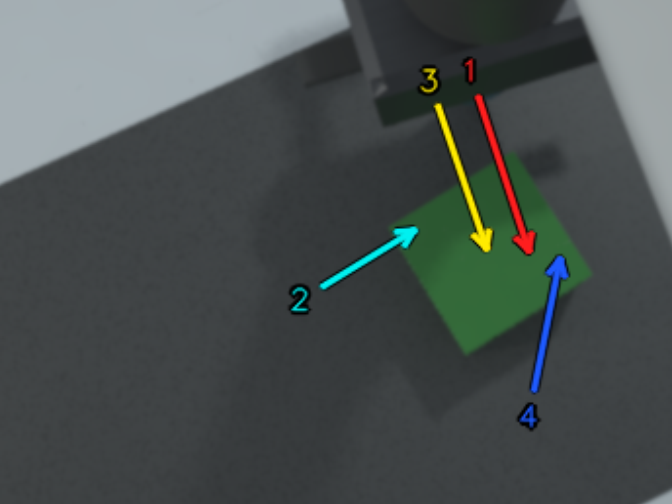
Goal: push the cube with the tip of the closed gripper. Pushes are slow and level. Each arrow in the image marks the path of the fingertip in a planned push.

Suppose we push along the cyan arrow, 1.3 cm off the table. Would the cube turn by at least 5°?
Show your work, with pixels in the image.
The push goes from (322, 286) to (413, 230).
In the image, it goes mostly right.
The center of mass is at (488, 258). Projected to the push's height, it's at (487, 262).
The push's line passes above the center of mass.
Pushing right, above the center of mass, turns it clockwise.
Answer: Yes
